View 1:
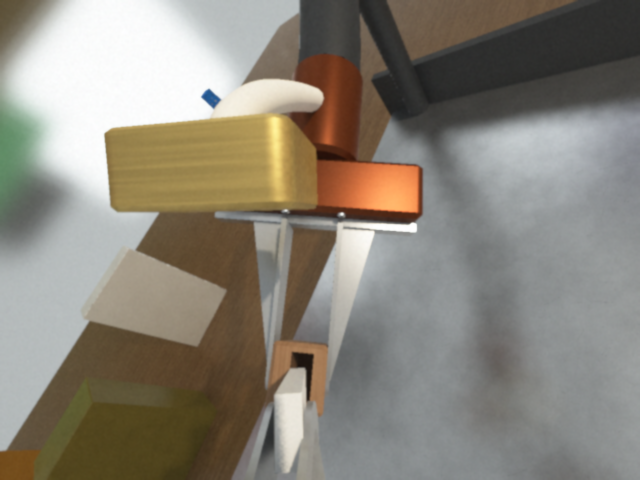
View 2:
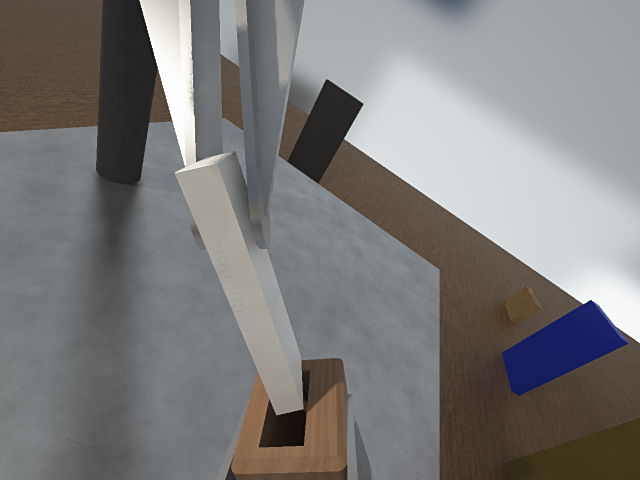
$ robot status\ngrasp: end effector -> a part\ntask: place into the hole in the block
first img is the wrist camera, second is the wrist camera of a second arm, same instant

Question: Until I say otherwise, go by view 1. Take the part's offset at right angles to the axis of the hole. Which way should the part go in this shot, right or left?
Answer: It should go right.
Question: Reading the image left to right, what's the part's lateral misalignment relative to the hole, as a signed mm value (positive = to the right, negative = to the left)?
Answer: -1 mm
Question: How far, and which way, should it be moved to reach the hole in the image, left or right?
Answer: 1 mm right
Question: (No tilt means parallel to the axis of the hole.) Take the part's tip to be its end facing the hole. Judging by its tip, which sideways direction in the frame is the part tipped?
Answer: Left
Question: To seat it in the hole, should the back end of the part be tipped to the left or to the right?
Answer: left
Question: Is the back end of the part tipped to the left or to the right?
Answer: right
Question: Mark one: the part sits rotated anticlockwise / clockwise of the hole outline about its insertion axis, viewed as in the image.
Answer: anticlockwise
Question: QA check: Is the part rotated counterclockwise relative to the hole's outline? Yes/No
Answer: Yes
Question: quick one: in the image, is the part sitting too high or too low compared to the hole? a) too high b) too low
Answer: b
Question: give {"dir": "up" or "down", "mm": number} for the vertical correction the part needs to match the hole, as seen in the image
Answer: {"dir": "up", "mm": 5}
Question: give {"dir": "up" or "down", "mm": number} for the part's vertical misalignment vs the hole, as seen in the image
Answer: {"dir": "down", "mm": 5}
